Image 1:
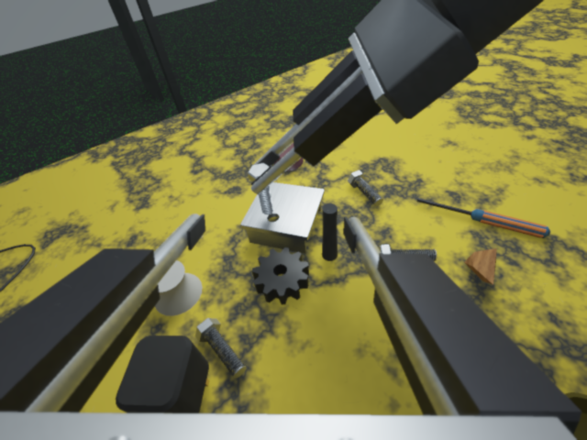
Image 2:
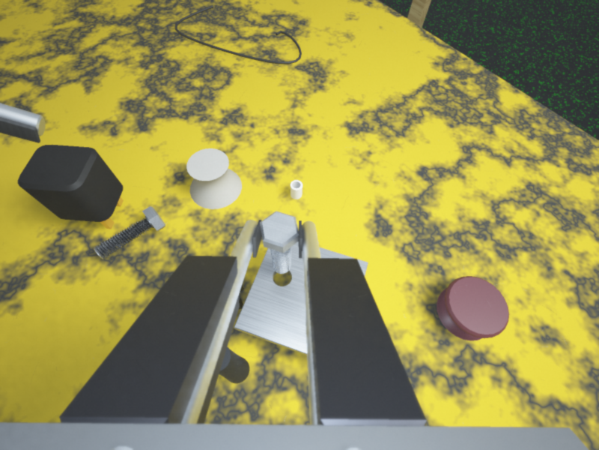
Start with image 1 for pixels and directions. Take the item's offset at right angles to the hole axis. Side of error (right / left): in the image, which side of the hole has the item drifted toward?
Left
